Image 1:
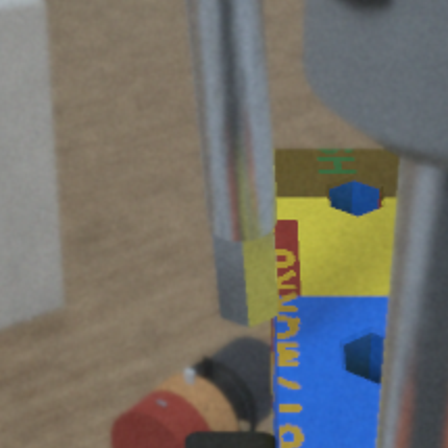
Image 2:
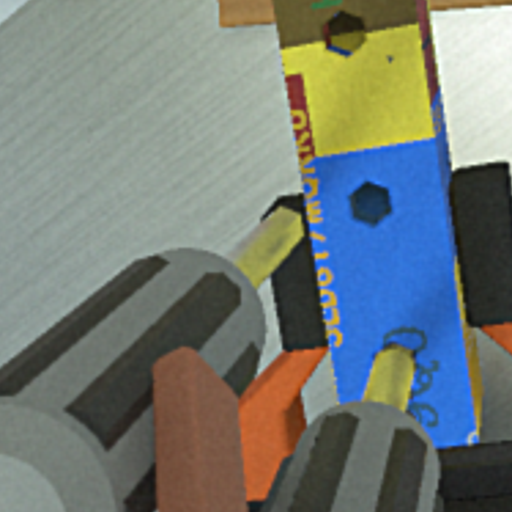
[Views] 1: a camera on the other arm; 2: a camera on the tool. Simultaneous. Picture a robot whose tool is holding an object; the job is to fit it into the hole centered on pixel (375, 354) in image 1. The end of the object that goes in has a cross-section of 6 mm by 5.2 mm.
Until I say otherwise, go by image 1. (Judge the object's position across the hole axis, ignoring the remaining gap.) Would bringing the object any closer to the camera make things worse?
Yes

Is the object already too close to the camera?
Yes

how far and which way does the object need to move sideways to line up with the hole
12 mm right

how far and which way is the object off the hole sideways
12 mm left

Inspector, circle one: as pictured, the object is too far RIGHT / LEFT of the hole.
Left

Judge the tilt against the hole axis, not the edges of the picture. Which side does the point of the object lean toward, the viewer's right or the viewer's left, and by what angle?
The viewer's right, 3°
